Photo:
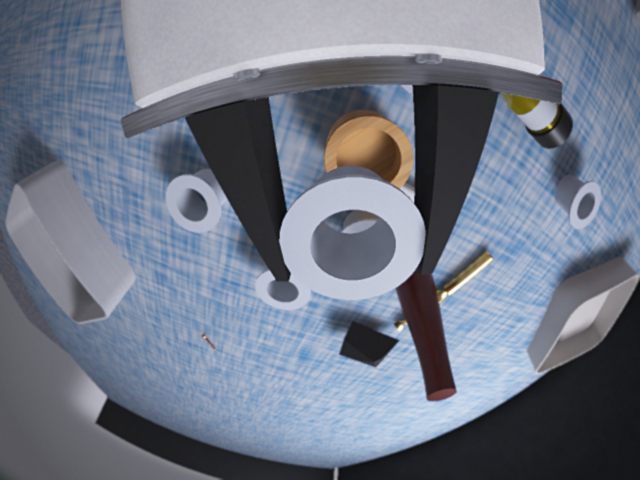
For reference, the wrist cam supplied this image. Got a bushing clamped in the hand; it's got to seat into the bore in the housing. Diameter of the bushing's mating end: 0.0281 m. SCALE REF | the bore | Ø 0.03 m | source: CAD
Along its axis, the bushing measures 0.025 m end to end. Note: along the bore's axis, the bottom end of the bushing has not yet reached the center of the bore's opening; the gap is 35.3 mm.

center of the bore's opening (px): (369, 160)
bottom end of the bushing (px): (350, 205)
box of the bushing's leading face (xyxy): [309, 165, 391, 240]
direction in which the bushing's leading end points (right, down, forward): [0.07, -0.55, 0.83]
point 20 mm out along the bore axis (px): (374, 174)
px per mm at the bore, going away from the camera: 2.1
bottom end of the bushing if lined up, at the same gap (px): (379, 189)
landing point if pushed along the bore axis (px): (348, 172)
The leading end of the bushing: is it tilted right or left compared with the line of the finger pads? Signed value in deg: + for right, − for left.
0
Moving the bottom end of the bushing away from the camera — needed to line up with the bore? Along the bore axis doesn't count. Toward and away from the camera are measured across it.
no
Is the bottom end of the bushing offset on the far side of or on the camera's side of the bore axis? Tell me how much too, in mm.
far side, 4 mm
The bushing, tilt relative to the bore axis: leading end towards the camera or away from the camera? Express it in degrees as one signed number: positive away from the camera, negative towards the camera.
0
